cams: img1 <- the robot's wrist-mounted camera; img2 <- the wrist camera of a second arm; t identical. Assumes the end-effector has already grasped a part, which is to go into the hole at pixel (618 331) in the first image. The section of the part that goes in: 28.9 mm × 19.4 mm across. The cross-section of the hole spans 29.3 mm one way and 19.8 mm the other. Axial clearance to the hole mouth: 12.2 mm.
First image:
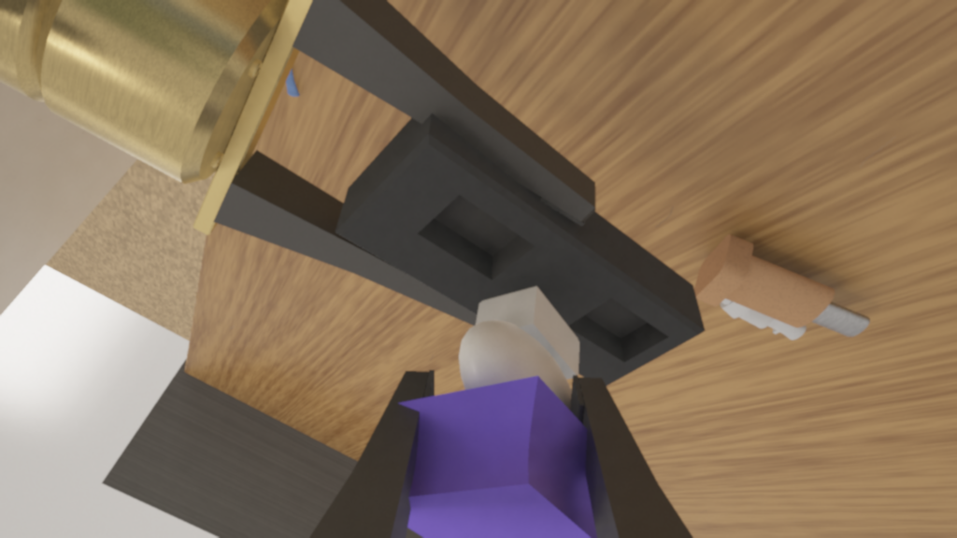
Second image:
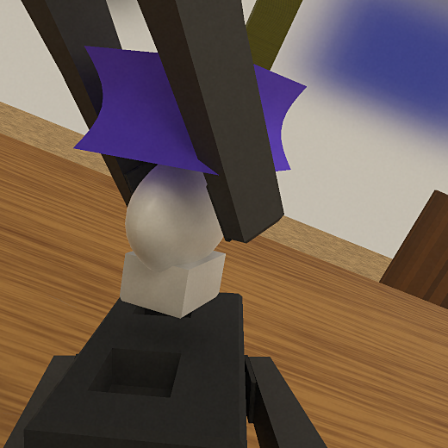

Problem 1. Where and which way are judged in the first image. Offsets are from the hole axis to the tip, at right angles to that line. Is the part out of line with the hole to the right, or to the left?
left

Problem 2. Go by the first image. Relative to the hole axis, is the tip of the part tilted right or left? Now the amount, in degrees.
Right, 6°

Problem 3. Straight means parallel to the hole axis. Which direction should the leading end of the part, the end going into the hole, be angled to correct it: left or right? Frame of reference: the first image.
left

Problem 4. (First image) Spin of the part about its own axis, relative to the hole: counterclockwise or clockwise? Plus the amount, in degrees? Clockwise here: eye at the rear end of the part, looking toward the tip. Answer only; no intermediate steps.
Clockwise, 19°

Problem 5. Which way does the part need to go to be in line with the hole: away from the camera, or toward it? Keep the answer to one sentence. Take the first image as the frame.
It needs to go away from the camera.

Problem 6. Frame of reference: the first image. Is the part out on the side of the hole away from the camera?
No

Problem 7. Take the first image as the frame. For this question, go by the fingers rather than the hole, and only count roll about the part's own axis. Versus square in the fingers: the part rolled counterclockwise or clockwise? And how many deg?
Counterclockwise, 32°

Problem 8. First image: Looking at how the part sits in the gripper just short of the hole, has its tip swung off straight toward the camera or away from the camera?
Its tip has swung 3° toward the camera.

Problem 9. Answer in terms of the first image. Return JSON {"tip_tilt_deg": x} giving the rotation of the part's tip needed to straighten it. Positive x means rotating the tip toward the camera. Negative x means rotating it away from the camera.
{"tip_tilt_deg": -3}

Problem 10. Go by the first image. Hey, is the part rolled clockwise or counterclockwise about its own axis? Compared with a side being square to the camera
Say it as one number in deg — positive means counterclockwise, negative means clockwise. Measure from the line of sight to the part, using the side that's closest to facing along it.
31
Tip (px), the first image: [530, 319]
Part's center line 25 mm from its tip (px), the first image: [523, 390]
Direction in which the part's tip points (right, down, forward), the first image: [0.13, -0.75, 0.64]
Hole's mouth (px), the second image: [166, 303]
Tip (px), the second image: [171, 298]
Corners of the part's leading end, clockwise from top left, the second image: [121, 300], [163, 282], [216, 296], [180, 318]
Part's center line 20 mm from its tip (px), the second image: [181, 233]
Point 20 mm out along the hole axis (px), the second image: [167, 249]
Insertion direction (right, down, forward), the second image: [-0.02, 0.98, 0.19]
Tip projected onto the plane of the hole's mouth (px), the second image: [169, 337]
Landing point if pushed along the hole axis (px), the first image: [530, 290]
